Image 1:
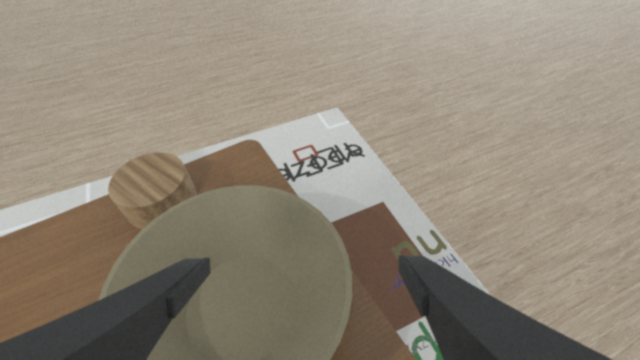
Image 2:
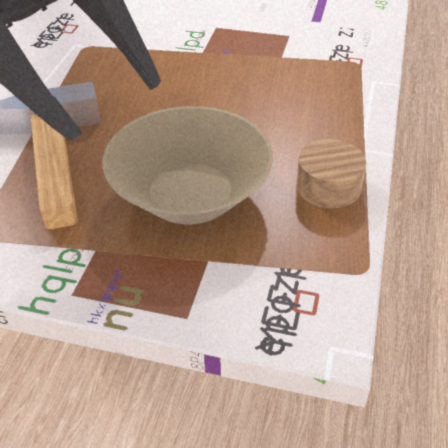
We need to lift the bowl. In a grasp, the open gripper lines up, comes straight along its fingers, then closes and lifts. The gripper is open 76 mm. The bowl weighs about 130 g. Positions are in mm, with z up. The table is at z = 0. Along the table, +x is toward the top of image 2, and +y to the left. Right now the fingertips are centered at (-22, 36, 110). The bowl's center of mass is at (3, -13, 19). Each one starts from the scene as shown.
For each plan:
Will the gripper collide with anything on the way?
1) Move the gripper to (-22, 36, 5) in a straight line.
Yes
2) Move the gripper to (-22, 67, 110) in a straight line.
No
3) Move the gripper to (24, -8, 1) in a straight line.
Yes
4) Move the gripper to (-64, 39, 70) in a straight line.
No
